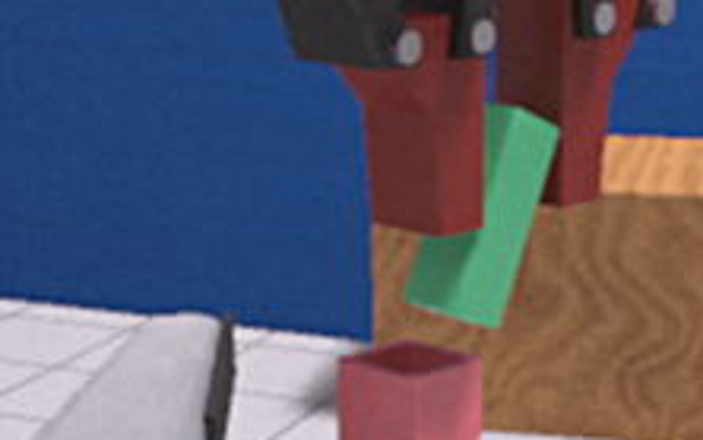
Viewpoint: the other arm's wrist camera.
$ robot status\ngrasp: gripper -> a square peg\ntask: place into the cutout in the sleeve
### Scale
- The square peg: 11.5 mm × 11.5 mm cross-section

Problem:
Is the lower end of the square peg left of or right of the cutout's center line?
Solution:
right

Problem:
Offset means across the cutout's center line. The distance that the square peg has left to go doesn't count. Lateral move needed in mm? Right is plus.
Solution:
-6 mm

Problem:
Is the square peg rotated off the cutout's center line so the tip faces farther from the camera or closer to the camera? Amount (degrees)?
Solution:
19 degrees closer

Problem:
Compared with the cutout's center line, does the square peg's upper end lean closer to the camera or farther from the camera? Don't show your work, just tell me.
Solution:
farther

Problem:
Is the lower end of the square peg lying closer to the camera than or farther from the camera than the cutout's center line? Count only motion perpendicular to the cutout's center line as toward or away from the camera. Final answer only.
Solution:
closer

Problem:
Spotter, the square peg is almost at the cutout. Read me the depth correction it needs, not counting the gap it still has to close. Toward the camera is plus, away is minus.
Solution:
-5 mm

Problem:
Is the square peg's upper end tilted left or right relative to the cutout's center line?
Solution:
right

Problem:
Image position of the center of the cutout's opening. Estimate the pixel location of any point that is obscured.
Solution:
(409, 358)

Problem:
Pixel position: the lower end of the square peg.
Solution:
(450, 314)

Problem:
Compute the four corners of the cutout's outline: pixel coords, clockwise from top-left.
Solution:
(349, 359), (407, 342), (468, 358), (411, 376)

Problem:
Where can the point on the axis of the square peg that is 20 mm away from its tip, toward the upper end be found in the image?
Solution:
(488, 189)

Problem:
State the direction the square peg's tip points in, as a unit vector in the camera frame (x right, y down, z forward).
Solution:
[-0.30, 0.96, -0.01]

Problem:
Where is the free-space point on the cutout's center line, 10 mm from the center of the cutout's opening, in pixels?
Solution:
(409, 296)

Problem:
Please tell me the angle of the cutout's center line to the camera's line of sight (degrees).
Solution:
73

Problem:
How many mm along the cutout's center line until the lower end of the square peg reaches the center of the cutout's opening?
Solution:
9 mm

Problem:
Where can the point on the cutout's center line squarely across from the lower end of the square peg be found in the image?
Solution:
(409, 305)

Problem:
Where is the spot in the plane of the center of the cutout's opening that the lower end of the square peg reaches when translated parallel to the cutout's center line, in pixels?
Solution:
(449, 368)

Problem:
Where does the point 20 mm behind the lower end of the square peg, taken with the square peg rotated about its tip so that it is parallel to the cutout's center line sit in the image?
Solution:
(451, 185)

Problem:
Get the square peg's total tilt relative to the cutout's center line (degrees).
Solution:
25
